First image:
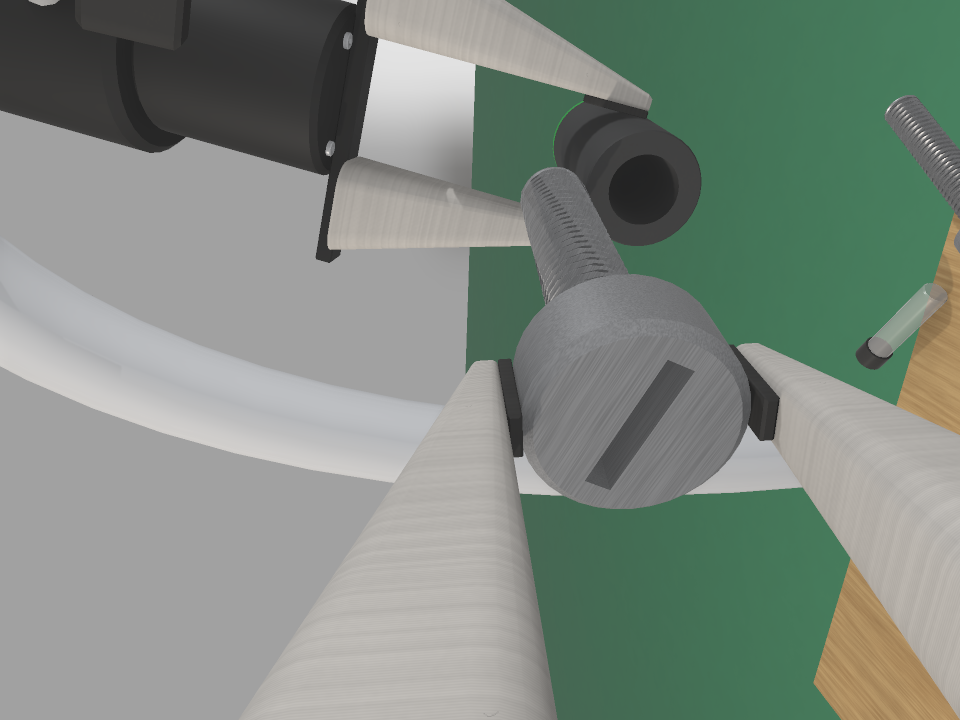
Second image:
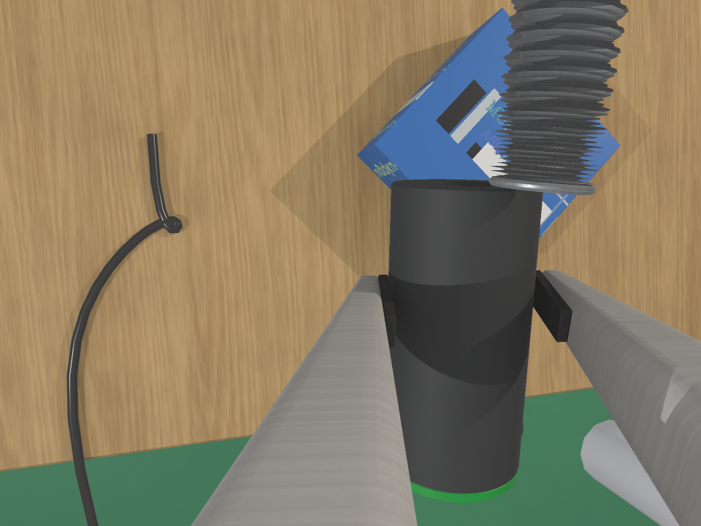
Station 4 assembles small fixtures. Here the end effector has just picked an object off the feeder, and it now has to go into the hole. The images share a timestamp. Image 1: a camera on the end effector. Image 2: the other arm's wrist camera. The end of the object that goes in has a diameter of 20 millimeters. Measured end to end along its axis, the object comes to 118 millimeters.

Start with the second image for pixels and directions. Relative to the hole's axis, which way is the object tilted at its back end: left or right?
Right

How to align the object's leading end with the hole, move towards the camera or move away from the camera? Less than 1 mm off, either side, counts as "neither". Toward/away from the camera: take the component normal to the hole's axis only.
Away

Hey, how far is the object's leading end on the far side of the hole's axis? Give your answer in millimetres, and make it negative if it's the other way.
-22.9
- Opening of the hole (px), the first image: (643, 190)
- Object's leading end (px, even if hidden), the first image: (553, 198)
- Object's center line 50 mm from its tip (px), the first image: (577, 263)
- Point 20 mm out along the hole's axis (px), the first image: (661, 208)
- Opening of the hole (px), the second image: (465, 183)
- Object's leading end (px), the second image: (539, 189)
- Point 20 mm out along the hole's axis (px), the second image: (470, 95)
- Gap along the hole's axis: 0.7 mm
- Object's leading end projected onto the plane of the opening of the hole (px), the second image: (539, 193)
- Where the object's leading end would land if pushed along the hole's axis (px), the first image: (552, 197)

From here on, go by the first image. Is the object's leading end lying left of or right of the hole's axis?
Left

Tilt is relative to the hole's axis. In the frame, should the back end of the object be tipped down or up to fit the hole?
up

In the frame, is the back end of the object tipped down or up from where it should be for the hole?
down
